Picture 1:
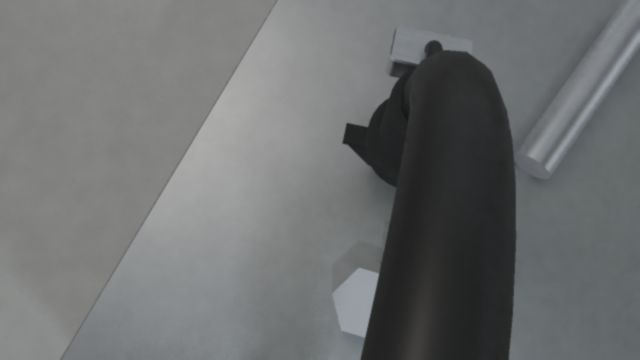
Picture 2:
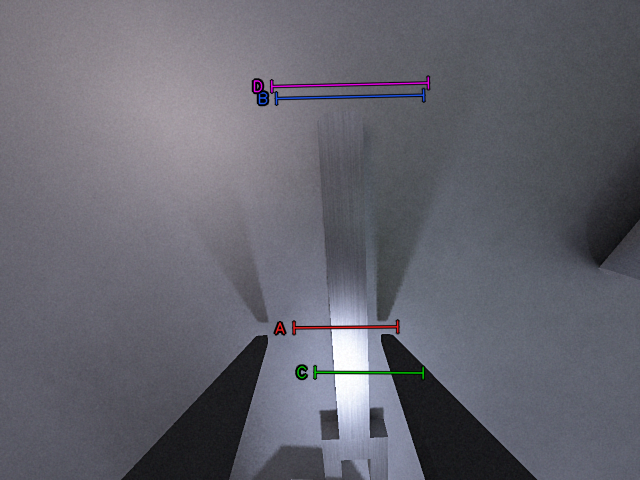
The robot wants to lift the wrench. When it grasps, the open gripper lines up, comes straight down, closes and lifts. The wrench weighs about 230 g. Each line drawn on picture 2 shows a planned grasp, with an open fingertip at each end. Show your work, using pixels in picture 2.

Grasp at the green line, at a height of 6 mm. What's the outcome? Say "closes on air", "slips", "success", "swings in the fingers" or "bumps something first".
Open fingertips: (315, 372) and (423, 372)
Way in: clear.
The fingers overlap it by 3 mm from their tips.
Width at the pads: 15 mm
Once gripped, the pads press on it about 5° from head-on.
Weight: about 230 g
Center of mass: (349, 353), 10 mm horizontally from the middle of where it's gripped
The pads can hold that.
Answer: success
